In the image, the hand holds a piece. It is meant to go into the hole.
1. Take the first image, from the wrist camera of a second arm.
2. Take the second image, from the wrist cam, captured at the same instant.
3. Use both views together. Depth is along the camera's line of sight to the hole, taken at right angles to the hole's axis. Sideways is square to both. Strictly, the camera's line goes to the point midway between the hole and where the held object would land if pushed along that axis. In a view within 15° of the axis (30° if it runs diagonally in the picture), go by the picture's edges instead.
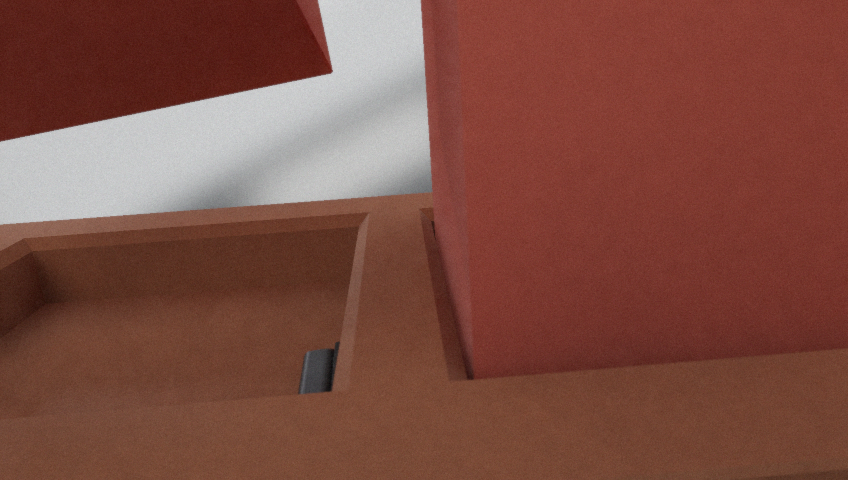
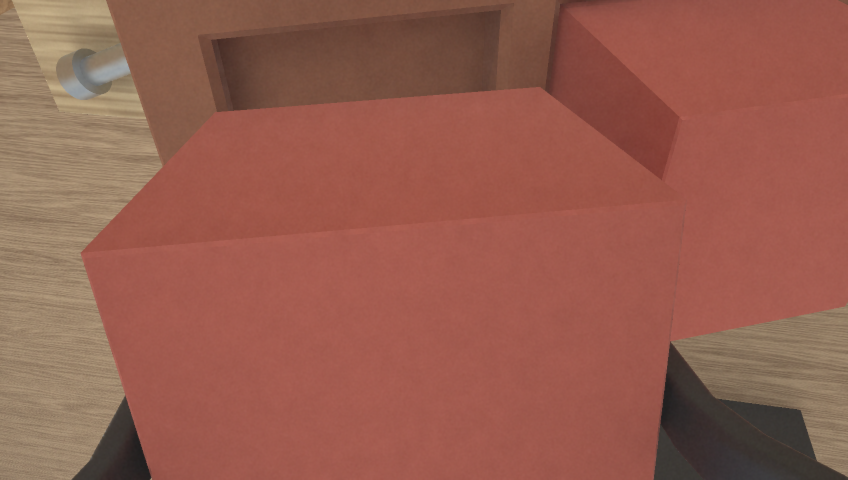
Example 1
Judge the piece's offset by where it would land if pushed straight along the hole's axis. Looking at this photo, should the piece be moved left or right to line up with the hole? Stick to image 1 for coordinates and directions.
It should be moved right.
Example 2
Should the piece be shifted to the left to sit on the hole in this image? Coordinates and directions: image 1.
No
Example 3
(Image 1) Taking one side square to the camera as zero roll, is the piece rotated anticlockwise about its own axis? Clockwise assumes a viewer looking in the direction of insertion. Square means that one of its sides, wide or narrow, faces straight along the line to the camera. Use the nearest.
No
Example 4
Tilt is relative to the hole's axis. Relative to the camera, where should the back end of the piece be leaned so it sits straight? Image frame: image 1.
Toward the camera
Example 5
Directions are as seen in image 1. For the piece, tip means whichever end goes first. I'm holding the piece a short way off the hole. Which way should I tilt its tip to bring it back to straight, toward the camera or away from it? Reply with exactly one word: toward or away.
away
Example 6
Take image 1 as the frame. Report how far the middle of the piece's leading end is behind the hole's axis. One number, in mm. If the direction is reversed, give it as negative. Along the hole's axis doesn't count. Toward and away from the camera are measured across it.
-2
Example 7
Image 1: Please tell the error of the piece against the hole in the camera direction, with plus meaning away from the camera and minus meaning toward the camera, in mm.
-2 mm
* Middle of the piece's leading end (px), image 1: (63, 63)
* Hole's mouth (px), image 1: (131, 288)
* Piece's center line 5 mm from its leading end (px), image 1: (53, 21)
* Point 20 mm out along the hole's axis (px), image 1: (99, 141)
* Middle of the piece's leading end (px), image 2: (392, 245)
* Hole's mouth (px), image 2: (372, 153)
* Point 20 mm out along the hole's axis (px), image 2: (388, 205)
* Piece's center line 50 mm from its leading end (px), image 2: (407, 413)
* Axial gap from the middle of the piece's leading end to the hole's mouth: 30 mm
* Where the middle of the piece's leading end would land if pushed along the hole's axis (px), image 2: (368, 162)
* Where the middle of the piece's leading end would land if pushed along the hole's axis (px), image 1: (116, 296)
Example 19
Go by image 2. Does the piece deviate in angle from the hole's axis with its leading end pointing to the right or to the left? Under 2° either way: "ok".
Right
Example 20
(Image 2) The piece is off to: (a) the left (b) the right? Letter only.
a
